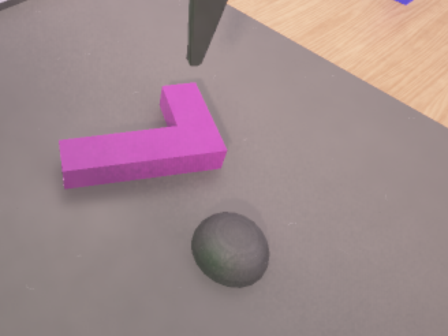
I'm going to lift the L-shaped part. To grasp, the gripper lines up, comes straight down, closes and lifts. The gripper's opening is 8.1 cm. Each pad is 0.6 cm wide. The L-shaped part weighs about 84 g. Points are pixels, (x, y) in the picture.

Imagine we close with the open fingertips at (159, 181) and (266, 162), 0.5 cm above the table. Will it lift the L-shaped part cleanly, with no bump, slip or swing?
No
